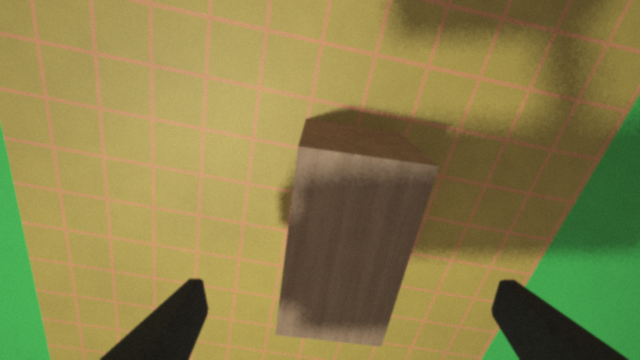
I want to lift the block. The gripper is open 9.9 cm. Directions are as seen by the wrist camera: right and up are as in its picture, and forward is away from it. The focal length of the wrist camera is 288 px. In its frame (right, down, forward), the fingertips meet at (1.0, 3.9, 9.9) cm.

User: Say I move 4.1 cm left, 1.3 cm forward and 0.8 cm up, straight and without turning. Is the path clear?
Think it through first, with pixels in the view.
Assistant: Path of the gripper's tip: (350, 295) to (240, 260)
Height above the table: 5.7 cm to 4.2 cm
After 3.1 cm, a finger hits the block at (408, 256).
Answer: No

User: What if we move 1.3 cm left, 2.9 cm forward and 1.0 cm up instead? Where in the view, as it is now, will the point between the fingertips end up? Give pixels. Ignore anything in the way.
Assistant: (314, 246)

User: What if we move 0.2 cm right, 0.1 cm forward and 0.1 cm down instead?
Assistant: (356, 298)

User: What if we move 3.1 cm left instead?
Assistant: (259, 295)

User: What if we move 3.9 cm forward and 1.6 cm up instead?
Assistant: (341, 229)
